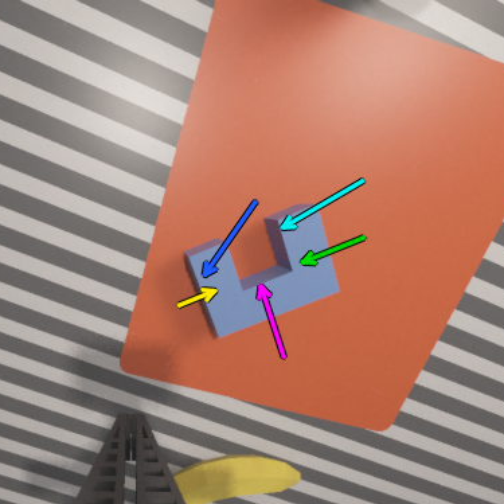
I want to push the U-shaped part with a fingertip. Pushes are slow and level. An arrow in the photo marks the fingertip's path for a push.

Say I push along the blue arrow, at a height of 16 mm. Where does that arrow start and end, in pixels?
From [255, 202] to [204, 274]

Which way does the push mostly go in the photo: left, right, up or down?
down

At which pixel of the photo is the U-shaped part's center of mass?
[260, 275]

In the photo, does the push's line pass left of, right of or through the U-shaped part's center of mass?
Left of it

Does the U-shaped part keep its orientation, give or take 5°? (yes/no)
no
